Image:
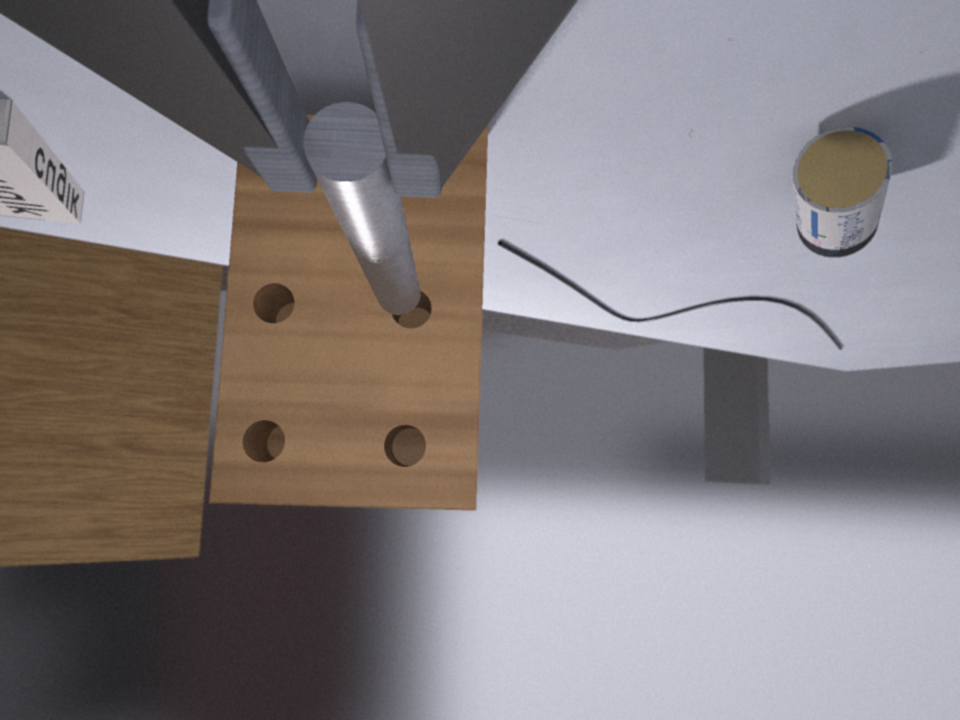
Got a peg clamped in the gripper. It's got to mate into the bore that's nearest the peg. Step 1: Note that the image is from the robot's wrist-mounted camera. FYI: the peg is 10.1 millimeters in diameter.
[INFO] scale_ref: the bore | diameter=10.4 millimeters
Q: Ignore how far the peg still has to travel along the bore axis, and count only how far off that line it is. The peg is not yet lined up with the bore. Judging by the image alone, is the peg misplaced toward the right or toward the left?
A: Toward the left

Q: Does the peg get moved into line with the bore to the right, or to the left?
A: right

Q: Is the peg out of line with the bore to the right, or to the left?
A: left
